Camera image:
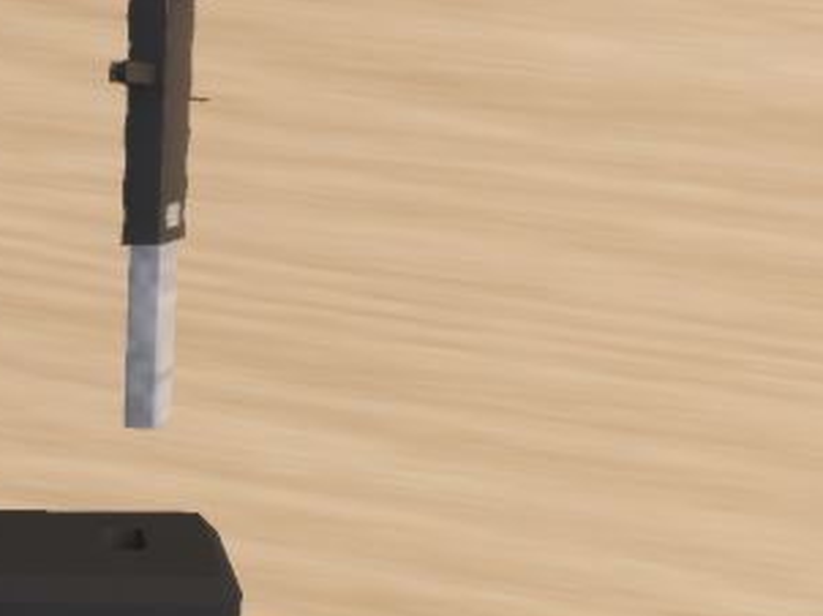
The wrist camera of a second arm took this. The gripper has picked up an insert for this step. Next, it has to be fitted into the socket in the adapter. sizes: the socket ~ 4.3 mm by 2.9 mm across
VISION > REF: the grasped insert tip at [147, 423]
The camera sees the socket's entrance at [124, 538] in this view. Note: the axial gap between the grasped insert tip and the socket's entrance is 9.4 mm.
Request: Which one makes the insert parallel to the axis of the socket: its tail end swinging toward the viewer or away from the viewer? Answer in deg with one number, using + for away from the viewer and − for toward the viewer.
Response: -4.0
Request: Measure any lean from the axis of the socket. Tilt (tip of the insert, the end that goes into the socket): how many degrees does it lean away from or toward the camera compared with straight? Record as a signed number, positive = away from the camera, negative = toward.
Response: -4.0°
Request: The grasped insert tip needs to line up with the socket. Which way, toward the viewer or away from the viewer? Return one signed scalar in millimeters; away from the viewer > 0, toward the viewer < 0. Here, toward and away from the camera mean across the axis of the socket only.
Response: 2.6
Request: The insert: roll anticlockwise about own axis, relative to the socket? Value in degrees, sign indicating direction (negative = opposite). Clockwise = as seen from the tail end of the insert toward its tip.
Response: -20.5
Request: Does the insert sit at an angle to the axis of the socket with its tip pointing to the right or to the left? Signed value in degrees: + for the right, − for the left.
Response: 1.1
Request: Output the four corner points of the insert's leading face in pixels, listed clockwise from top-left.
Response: [122, 427], [137, 416], [171, 419], [157, 430]
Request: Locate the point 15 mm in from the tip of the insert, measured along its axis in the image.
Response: [155, 188]
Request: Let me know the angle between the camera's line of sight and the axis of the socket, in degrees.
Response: 68.2 degrees
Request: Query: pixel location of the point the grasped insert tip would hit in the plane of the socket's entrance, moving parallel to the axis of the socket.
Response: [139, 552]
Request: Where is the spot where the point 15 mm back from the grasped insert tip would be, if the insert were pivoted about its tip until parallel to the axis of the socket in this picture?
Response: [160, 189]
